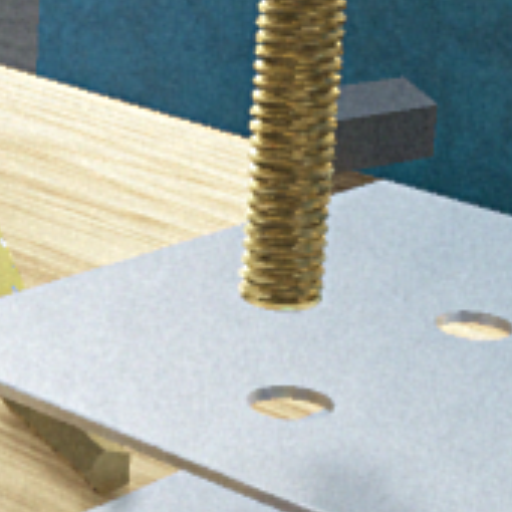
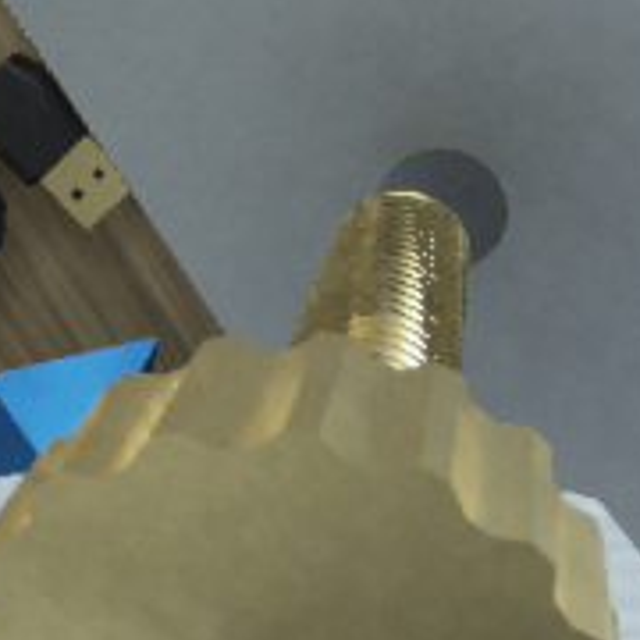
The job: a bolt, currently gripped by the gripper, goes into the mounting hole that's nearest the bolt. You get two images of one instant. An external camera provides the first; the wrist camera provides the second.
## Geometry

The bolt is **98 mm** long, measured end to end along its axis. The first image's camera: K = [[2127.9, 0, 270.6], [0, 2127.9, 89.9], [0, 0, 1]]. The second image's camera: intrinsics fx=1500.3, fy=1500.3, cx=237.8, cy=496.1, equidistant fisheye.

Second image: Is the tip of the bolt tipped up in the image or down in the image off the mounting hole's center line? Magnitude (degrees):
0°

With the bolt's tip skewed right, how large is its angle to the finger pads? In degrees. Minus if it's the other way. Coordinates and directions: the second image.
7
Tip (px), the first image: (280, 298)
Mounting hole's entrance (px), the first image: (290, 402)
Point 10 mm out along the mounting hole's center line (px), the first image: (294, 352)
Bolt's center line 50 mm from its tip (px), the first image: (300, 33)
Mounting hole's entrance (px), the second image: (440, 213)
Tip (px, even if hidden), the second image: (402, 255)
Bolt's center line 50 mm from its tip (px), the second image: (358, 423)
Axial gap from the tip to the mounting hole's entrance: 20.8 mm
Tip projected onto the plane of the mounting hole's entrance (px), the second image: (413, 210)
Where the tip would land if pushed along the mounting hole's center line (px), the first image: (272, 403)

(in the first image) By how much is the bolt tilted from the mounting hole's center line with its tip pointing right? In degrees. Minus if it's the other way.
0
